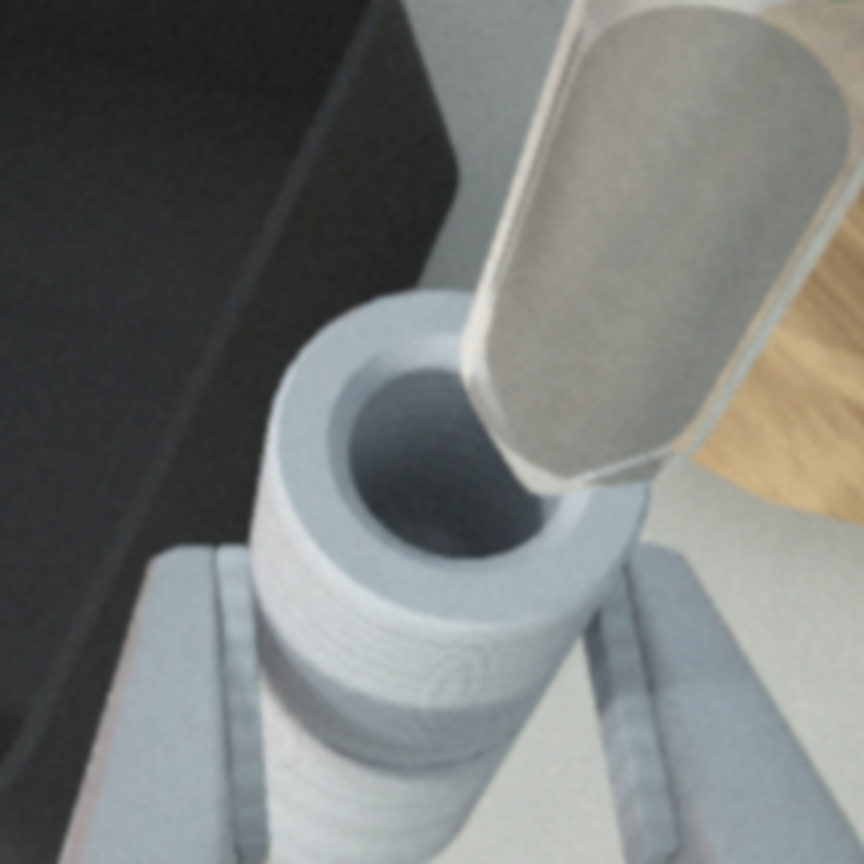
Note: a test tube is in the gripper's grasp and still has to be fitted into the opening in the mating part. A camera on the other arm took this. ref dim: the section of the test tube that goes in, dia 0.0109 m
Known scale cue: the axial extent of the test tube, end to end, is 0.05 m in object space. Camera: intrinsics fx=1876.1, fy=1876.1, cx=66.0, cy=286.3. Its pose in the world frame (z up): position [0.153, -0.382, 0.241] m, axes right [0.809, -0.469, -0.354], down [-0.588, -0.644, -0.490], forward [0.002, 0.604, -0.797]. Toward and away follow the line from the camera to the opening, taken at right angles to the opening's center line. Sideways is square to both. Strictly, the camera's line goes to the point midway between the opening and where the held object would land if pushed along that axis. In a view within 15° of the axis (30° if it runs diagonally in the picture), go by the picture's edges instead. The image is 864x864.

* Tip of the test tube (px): (544, 468)
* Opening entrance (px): (460, 449)
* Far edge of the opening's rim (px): (496, 362)
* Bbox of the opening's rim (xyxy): [350, 354, 570, 549]
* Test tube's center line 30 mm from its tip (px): (728, 72)
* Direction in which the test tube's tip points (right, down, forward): [0.02, 0.52, 0.86]
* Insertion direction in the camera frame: [0.02, 0.52, 0.86]

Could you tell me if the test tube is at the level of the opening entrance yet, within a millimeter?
No
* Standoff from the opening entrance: 11.2 mm
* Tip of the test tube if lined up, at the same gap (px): (497, 347)
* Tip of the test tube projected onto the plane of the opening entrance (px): (501, 562)
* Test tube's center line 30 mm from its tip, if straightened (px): (728, 72)

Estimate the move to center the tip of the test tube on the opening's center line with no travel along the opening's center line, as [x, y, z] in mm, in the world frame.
[2.1, 6.3, 0.5]

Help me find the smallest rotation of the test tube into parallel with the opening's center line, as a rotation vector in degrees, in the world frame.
[0, 0, 0]

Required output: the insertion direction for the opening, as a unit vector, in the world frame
[-0.29, 0.18, -0.94]

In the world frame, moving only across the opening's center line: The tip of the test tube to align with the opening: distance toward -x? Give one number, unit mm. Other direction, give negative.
-2.1

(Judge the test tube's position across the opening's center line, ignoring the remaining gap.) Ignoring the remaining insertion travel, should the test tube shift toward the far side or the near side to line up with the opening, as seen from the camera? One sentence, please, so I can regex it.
It should shift toward the far side.

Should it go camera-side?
No.
